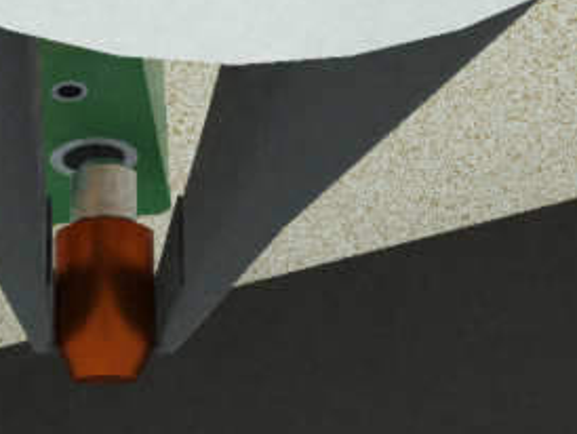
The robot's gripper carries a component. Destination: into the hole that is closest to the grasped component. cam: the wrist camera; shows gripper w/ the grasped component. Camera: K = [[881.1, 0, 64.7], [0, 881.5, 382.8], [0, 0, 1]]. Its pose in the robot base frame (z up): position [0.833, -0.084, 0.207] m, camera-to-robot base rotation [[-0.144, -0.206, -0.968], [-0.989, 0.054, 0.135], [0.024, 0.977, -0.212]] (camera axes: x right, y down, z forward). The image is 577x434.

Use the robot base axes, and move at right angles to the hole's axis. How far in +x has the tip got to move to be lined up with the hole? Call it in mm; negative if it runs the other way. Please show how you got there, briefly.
Move right ≈ -1.9 mm, along [-0.09, -1.00, 0.00]
Move away from the camera ≈ 8.4 mm, along [-1.00, 0.09, 0.00]
x: -1.9 × -0.09 + 8.4 × -1.0 = -8.2 mm
Answer: -8.2
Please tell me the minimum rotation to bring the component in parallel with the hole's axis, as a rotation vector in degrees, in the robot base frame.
[2, 4, 0]
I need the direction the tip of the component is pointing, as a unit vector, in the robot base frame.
[0.07, -0.03, -1.00]
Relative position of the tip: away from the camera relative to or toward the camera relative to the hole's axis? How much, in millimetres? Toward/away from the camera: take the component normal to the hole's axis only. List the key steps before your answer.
Tip at (103,167), hole at (94,158)
Gap along the axis ≈ 6.0 mm
Pushed straight in, it lands at (102,139)
Its miss has a component of 19.2 px toward the camera
Scale that way ≈ 2.3 px/mm
Offset = 19.2 / 2.3 = 8.3 mm
Answer: toward, 8.3 mm
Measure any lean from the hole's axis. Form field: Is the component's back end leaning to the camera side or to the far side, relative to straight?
The back end leans 4° to the far side.
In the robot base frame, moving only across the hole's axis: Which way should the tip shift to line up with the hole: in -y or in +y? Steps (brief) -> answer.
Move right ≈ -1.9 mm, along [-0.09, -1.00, 0.00]
Move away from the camera ≈ 8.4 mm, along [-1.00, 0.09, 0.00]
y: -1.9 × -1.0 + 8.4 × 0.09 = 2.7 mm
Answer: +y
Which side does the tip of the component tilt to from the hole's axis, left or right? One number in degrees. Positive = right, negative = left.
1
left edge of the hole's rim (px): (62,160)
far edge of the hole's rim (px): (94,172)
